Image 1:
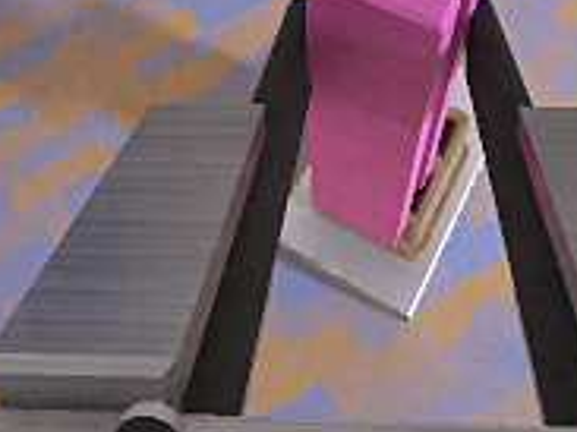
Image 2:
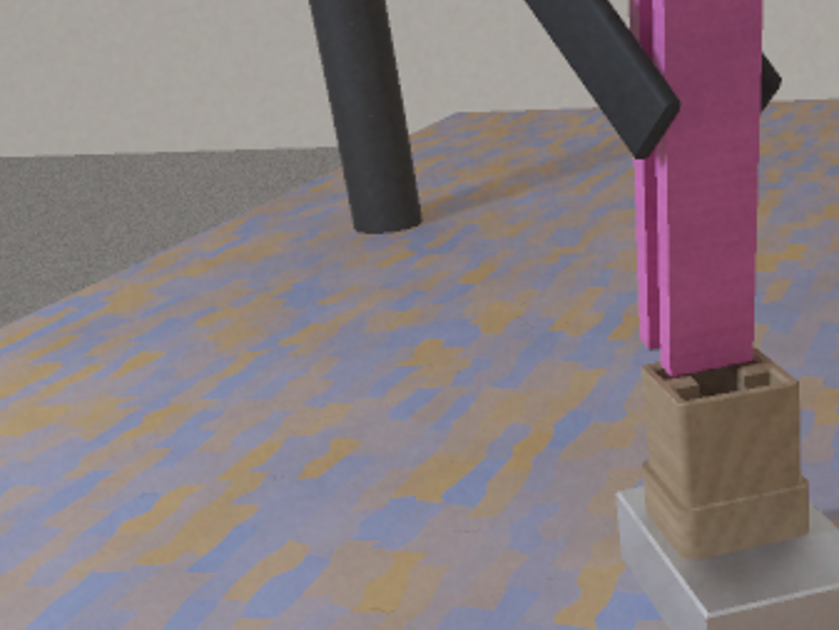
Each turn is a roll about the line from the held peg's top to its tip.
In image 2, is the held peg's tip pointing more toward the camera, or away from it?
Away
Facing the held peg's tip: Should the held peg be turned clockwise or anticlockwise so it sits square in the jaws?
Clockwise
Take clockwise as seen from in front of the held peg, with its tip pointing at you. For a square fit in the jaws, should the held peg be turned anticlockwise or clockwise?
Clockwise
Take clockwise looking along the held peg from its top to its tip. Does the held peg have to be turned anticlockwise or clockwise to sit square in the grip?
Anticlockwise
